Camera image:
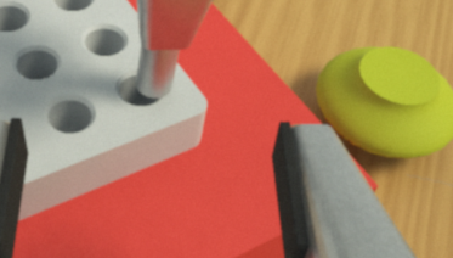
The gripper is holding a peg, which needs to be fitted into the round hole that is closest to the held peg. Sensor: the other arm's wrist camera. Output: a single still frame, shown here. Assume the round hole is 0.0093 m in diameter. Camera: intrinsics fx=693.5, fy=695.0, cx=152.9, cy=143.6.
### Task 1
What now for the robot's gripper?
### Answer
Swing the peg's rear end 3° to the left and 2° nearer to the camera, pivoting on its tip. Move the peg 2.9 mm to the left and 1.3 mm further from the camera. Then push it straight in.

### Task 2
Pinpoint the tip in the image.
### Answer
(153, 84)

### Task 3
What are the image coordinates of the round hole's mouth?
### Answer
(140, 87)

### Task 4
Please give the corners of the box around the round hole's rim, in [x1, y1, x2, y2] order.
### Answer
[119, 72, 161, 103]

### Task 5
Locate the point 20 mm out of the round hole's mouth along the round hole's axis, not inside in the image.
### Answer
(145, 18)

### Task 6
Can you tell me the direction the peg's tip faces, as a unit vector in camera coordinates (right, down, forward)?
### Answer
[-0.12, 0.65, 0.75]

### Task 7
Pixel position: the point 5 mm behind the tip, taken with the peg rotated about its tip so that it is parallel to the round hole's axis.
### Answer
(155, 68)
